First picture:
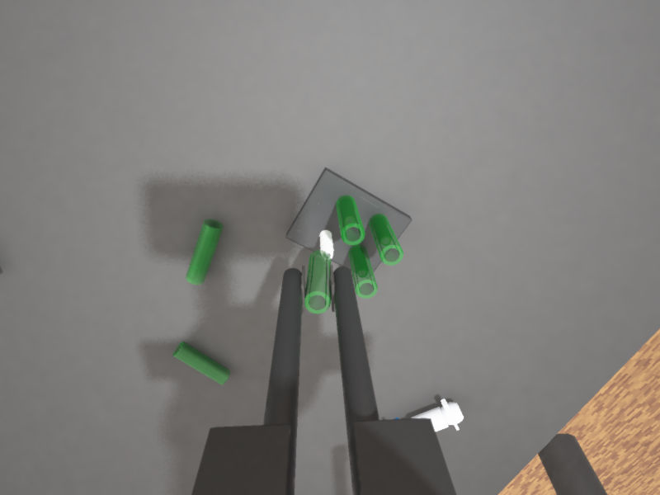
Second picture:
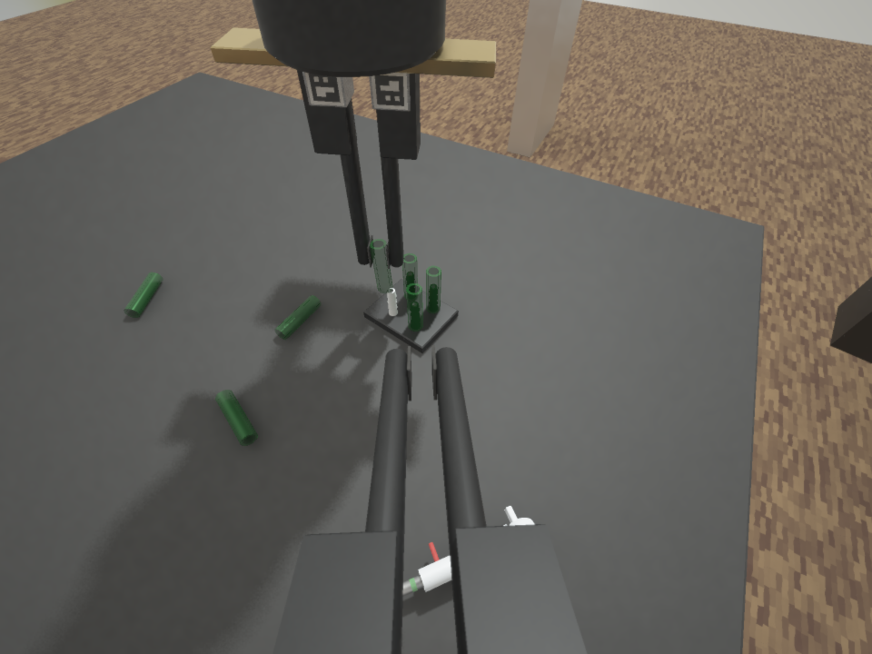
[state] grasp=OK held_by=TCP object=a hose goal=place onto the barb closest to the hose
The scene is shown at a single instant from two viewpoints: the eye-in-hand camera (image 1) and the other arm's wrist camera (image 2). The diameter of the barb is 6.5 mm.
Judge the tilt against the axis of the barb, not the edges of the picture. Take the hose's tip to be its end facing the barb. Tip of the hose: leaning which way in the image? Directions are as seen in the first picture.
Right
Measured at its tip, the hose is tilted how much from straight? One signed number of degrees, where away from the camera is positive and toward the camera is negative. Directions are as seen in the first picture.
+2°
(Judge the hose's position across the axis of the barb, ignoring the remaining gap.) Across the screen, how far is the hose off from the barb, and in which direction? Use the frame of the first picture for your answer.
4 mm to the left
